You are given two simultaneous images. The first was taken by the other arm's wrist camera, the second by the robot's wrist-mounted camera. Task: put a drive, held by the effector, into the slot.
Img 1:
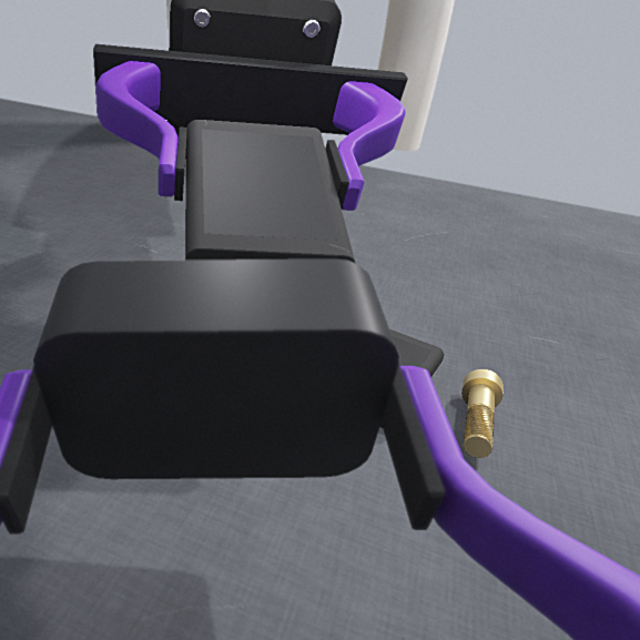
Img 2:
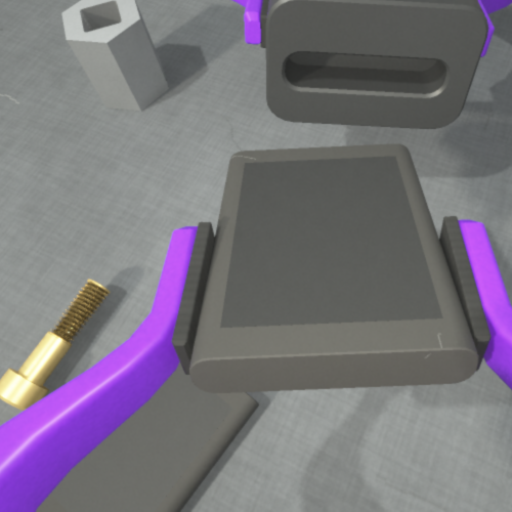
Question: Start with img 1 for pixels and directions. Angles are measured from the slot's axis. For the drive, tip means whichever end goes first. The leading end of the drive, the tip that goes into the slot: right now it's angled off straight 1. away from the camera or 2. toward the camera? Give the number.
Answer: 1
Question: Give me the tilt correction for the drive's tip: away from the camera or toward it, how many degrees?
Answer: Toward the camera, 9°
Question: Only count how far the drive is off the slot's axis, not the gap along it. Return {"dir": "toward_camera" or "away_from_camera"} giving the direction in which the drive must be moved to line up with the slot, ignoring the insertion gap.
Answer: {"dir": "toward_camera"}
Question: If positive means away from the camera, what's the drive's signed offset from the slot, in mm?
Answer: +4.6 mm
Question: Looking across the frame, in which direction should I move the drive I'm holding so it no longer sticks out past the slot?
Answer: To the left.
